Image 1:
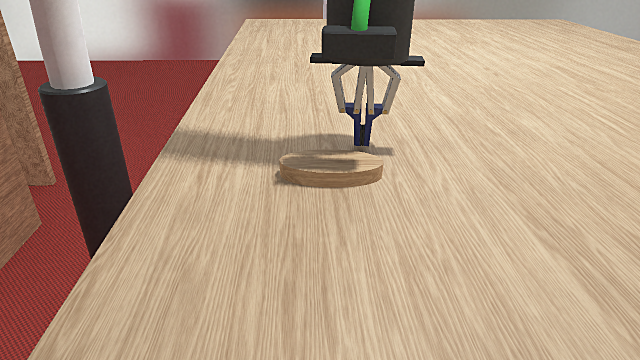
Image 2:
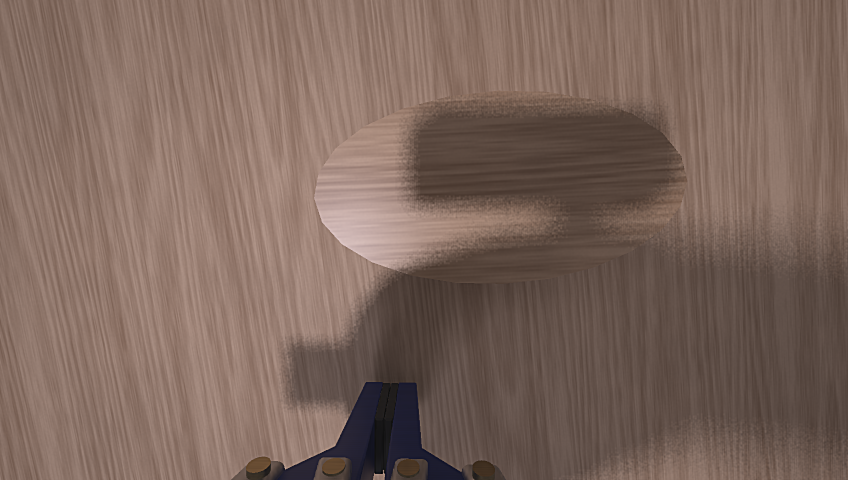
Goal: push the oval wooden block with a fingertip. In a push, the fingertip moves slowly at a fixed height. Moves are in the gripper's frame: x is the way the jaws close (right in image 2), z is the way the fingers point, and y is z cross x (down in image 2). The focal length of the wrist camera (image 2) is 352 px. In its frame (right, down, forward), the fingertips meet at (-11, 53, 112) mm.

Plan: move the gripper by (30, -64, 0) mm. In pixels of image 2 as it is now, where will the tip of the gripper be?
(491, 204)

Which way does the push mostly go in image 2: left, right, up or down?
up

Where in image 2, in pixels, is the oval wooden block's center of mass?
(494, 191)

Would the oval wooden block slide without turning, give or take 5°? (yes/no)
yes
